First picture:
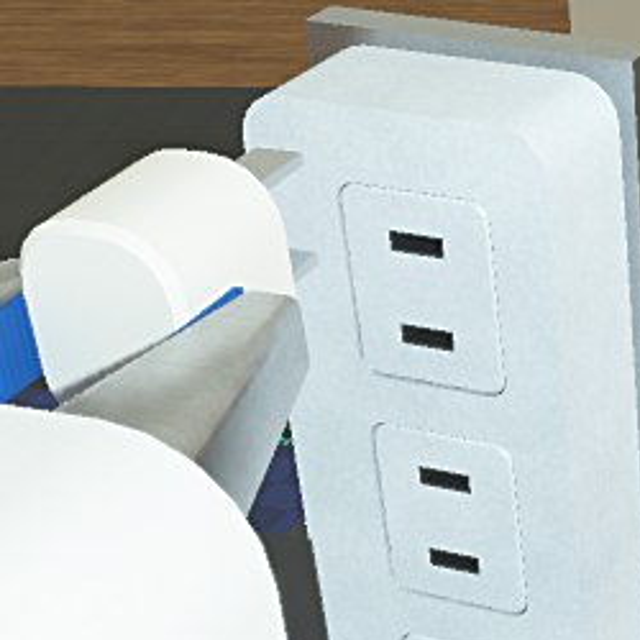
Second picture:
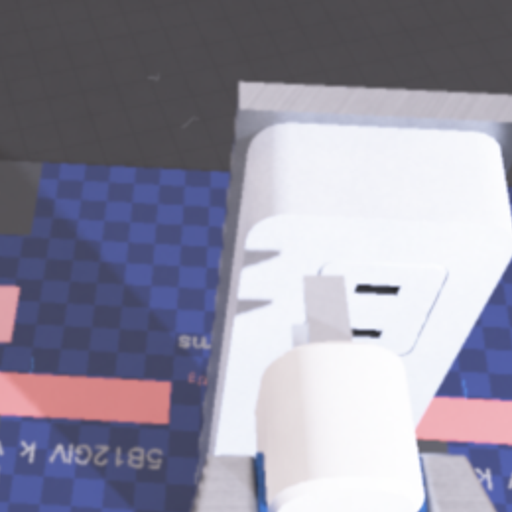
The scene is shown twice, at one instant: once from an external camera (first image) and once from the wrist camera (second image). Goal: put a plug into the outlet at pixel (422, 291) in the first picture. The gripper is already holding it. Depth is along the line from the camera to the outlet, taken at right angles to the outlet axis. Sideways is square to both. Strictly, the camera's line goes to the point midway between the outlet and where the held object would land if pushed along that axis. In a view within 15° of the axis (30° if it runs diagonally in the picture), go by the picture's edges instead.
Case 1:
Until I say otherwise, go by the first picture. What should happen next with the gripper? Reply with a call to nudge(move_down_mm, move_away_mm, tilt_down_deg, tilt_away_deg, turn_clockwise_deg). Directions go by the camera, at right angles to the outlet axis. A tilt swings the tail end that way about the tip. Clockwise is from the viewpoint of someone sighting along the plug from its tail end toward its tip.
nudge(17.6, -1.5, -2, 3, 0)
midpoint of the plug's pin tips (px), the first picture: (289, 204)
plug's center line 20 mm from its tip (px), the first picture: (200, 272)
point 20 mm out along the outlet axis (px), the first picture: (335, 359)
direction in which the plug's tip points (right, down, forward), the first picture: [0.31, -0.53, 0.79]
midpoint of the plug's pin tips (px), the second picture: (316, 301)
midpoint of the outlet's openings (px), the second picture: (368, 312)
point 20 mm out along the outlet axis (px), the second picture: (375, 410)
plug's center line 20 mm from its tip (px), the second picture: (327, 410)
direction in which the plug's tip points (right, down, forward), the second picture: [0.00, -0.89, 0.46]
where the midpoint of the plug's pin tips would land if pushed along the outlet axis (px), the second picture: (314, 259)
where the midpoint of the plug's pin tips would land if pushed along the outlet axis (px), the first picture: (327, 179)
